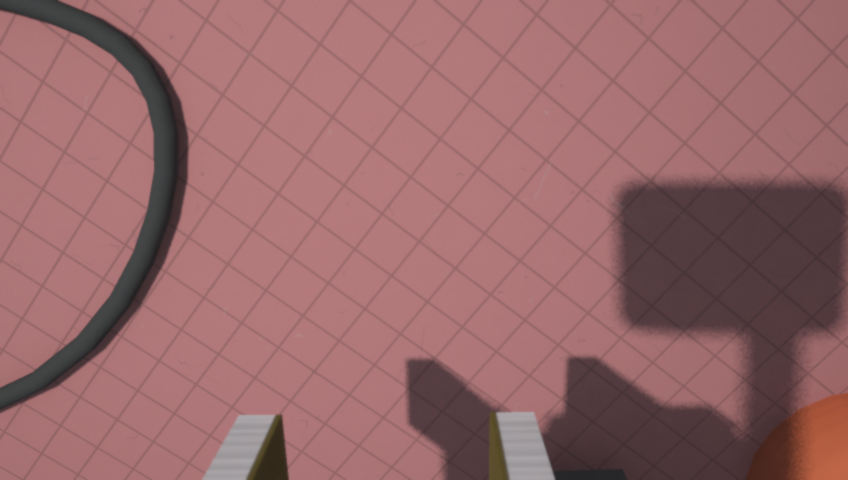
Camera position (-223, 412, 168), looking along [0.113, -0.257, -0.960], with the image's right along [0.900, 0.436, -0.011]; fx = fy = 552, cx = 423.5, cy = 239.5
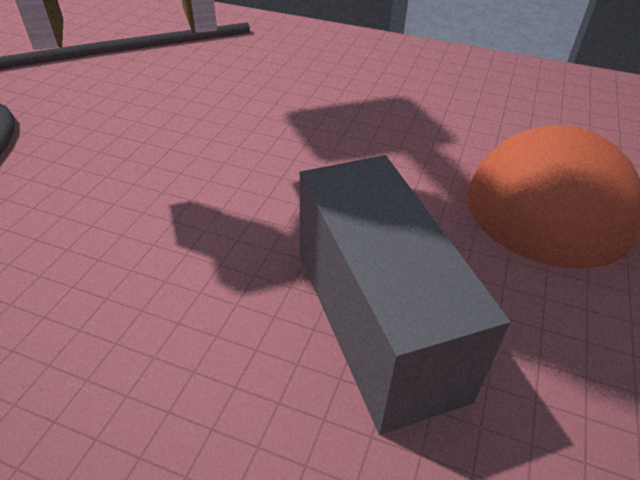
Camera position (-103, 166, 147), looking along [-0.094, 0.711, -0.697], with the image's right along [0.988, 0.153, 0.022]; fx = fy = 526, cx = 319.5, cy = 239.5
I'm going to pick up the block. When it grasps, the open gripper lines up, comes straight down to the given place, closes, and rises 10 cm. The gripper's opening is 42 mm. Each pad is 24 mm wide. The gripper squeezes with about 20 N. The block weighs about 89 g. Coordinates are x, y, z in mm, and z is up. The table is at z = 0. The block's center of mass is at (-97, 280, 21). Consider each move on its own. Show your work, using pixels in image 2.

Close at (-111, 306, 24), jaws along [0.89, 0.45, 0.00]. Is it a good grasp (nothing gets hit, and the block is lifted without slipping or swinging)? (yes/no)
Open fingertips: (294, 226) and (405, 203)
Their height above the table: 24 mm
Way in: clear.
The fingers overlap it by 17 mm from their tips.
Width at the pads: 31 mm
Once gripped, the pads press on it head-on.
Weight: about 89 g
Center of mass: (382, 282), 31 mm horizontally from the middle of where it's gripped
The pads can hold that.
Answer: yes

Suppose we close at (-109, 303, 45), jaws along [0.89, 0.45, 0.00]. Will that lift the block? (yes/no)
Open fingertips: (295, 186) and (417, 163)
Their height above the table: 45 mm
Way in: clear.
Between the pads: nothing. They close 3 mm short of it.
Answer: no
